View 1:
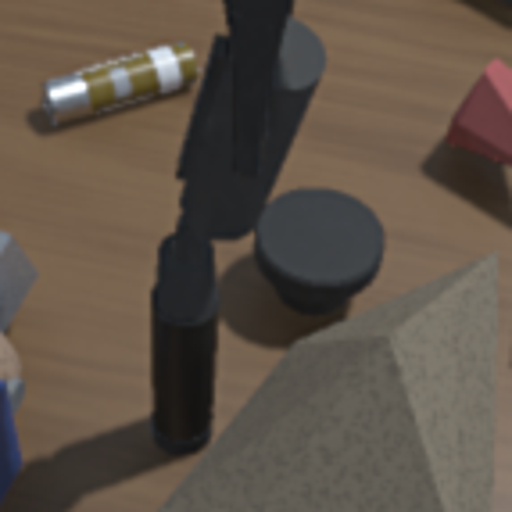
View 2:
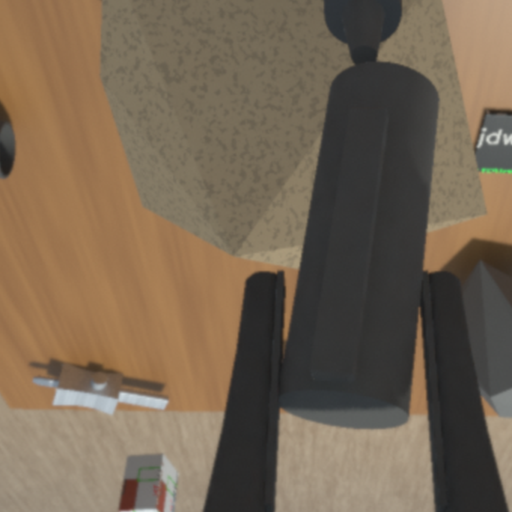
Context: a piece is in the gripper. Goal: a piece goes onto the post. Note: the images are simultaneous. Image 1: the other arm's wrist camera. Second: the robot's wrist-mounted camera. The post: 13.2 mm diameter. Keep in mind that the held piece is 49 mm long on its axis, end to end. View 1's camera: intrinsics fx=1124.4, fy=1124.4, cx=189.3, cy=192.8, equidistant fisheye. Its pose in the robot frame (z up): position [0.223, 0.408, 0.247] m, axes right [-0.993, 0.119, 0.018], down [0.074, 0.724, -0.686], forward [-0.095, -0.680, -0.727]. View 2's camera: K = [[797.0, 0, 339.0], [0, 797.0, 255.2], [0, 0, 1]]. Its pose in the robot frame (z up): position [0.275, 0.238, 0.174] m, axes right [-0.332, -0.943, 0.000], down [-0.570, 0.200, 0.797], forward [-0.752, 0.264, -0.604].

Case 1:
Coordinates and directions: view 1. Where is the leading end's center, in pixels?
(220, 207)
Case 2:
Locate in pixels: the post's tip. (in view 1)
(187, 220)
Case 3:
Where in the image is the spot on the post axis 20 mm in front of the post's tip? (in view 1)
(189, 148)
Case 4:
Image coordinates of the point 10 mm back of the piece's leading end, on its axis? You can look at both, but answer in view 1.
(230, 179)
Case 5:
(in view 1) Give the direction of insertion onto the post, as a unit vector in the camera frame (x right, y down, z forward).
[-0.02, 0.69, 0.73]
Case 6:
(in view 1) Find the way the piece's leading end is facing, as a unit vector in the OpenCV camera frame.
[-0.18, 0.54, 0.82]
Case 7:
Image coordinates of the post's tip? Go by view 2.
(364, 56)
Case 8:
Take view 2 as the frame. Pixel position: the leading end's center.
(384, 96)
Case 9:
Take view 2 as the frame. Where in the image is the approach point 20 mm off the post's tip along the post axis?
(367, 155)
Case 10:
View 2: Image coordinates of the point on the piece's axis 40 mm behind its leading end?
(350, 346)
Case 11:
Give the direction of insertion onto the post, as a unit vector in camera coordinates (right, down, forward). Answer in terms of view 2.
[0.00, -0.80, 0.60]
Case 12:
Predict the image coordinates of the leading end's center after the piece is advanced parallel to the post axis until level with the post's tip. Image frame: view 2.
(383, 87)
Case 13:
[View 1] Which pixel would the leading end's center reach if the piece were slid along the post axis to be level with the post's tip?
(219, 214)
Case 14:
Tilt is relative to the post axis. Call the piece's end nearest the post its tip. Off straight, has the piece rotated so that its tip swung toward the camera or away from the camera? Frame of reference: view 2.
Toward the camera
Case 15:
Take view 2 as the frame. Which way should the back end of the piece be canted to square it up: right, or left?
It should be canted right.
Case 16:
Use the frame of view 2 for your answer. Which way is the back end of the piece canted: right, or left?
It's canted left.
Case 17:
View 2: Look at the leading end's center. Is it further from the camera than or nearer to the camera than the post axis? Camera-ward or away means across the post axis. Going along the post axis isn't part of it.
Further
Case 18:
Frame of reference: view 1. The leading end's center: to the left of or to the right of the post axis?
Right
